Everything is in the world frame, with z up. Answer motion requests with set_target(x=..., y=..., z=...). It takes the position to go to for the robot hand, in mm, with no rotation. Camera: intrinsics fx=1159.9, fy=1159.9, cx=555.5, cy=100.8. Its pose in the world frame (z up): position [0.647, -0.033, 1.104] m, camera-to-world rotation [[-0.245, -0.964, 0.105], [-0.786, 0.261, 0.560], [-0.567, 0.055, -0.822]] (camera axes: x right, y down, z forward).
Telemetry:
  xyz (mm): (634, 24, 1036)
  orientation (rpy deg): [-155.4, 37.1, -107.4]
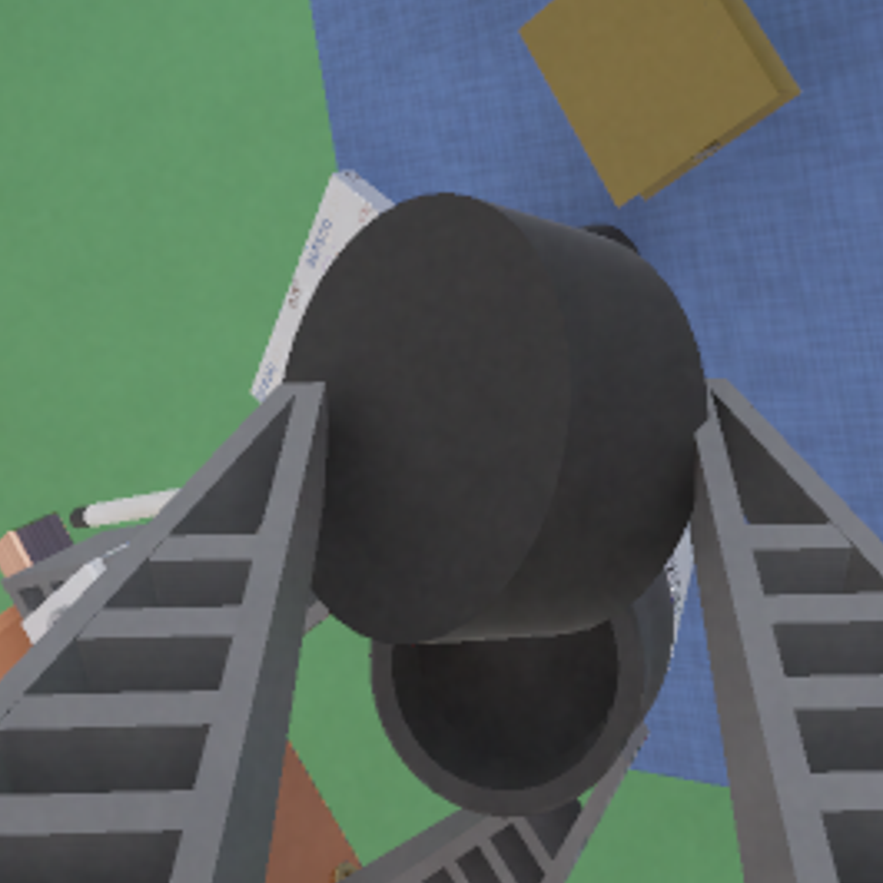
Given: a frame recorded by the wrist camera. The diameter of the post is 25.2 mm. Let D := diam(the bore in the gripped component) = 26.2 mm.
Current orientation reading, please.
[-155.4, 37.1, -107.4]
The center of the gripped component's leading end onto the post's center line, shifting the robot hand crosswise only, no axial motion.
set_target(x=615, y=33, z=1044)
